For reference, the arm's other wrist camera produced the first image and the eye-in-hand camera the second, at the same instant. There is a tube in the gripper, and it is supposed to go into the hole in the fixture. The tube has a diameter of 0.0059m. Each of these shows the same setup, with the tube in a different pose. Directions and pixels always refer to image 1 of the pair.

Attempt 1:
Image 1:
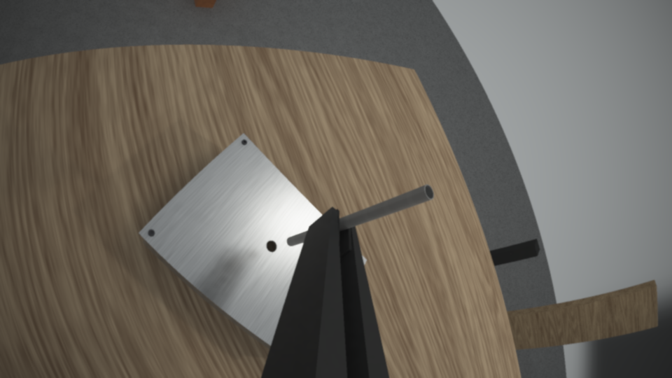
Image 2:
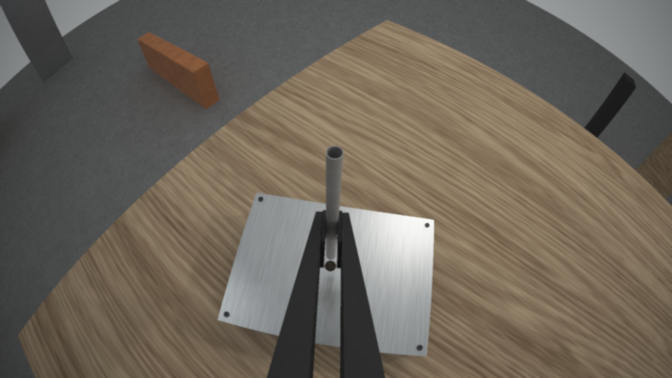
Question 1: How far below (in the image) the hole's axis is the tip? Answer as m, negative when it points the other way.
0.0012
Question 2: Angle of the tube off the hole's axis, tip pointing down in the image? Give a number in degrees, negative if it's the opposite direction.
0
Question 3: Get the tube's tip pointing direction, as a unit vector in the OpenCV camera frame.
[-0.62, 0.31, 0.72]

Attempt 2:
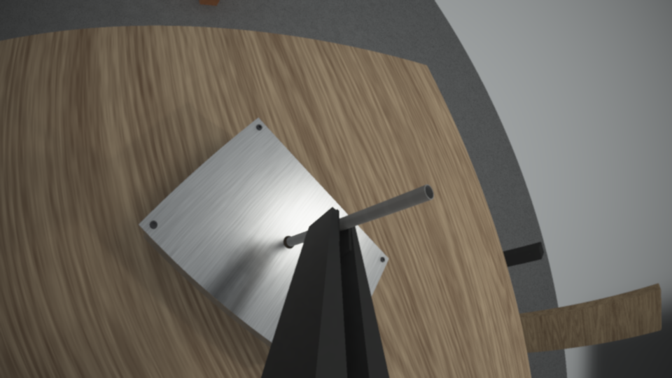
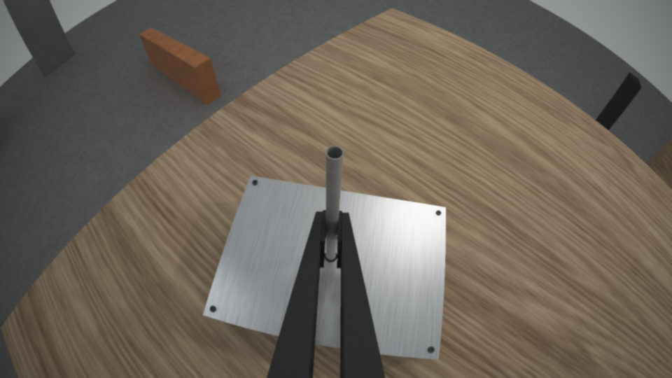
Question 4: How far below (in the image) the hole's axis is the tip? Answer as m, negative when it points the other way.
0.0000
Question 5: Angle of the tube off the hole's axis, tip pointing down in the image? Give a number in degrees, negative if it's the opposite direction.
0
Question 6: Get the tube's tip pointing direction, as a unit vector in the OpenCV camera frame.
[-0.62, 0.31, 0.72]

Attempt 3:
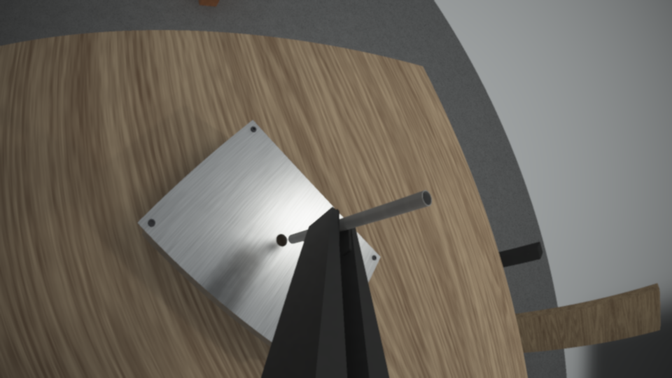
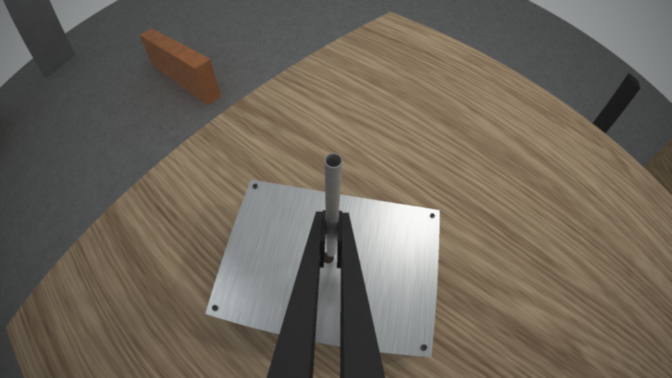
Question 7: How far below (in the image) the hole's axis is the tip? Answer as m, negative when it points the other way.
0.0016
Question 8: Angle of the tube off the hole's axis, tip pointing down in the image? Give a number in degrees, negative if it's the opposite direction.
-2
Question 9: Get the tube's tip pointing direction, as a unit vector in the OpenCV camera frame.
[-0.60, 0.27, 0.75]

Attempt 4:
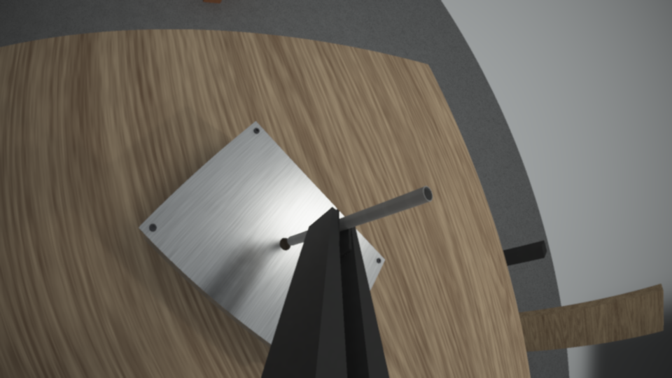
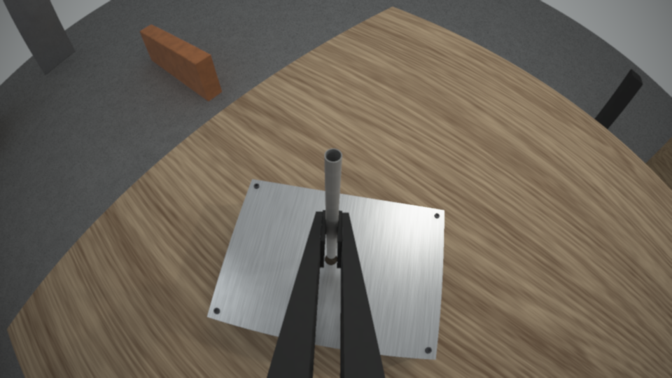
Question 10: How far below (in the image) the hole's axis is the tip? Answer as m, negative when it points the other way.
-0.0006
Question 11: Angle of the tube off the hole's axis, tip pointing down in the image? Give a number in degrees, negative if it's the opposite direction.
0
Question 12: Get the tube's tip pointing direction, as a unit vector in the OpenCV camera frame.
[-0.61, 0.30, 0.74]

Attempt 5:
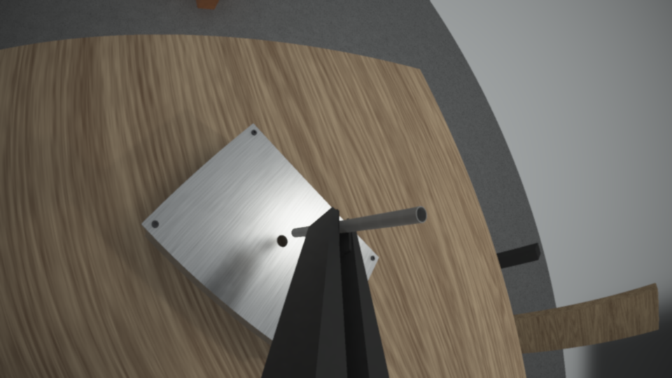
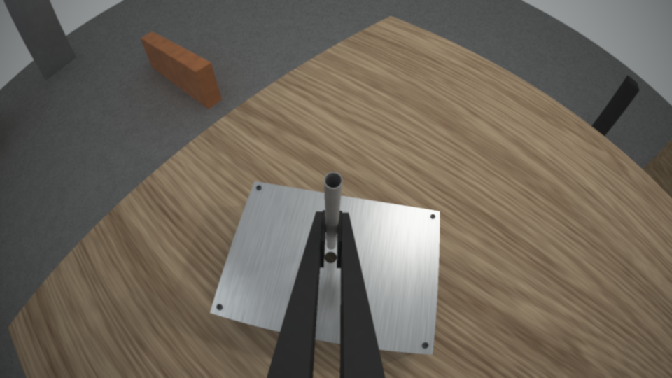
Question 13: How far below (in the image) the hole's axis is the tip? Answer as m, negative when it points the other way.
-0.0018
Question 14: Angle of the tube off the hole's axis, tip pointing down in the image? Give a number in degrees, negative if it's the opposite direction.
-6
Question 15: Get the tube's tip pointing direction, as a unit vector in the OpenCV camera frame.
[-0.55, 0.18, 0.82]

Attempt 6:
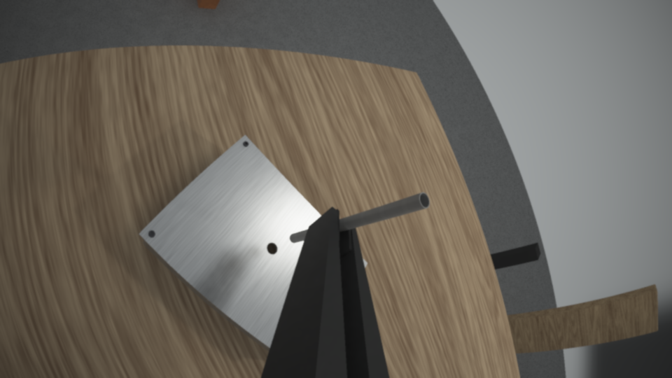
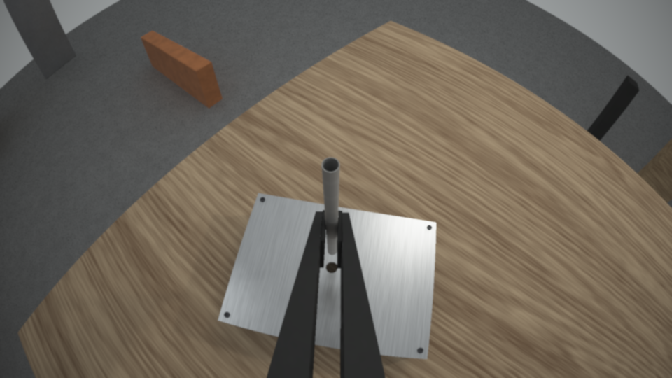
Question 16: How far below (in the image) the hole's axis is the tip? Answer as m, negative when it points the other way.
-0.0017
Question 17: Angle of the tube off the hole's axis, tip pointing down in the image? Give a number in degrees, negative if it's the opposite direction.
-2
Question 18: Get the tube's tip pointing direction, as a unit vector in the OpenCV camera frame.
[-0.58, 0.26, 0.77]
